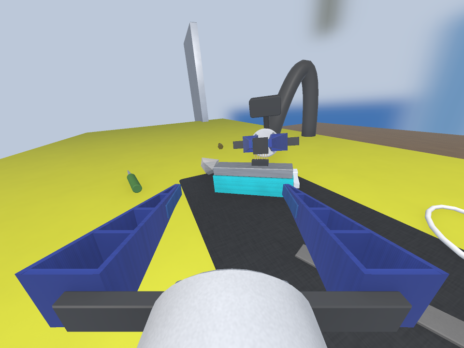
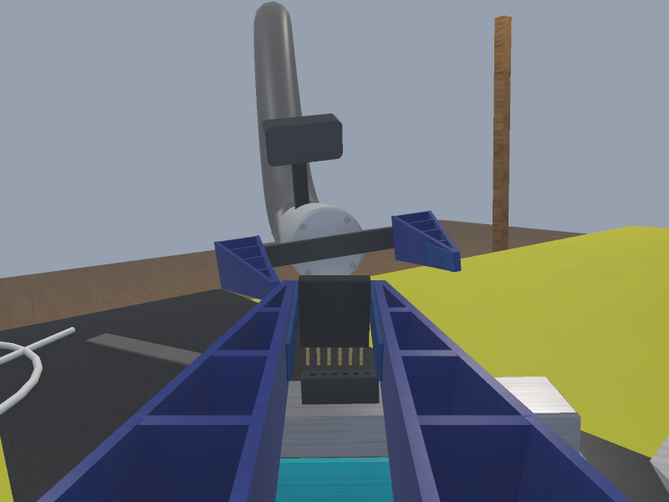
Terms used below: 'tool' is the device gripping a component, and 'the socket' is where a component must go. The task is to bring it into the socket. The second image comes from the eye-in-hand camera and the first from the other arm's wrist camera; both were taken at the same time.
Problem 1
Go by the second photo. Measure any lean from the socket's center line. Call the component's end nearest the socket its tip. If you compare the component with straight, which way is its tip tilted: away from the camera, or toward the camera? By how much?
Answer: Away from the camera, 12 degrees
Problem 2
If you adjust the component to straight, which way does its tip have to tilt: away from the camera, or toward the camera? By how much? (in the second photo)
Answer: Toward the camera, 12 degrees
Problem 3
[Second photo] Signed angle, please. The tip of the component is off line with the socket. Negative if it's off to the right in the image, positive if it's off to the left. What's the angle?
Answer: 2°
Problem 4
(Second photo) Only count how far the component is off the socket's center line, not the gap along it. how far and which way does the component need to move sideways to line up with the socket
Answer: 2 mm right
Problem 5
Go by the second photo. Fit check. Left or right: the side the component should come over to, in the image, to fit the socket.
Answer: Right
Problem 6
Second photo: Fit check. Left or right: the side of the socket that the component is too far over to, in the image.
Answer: Left
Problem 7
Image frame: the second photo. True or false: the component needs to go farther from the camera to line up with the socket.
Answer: False
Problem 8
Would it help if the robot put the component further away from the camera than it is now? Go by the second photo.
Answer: No
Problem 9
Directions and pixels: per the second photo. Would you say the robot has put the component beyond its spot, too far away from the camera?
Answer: Yes
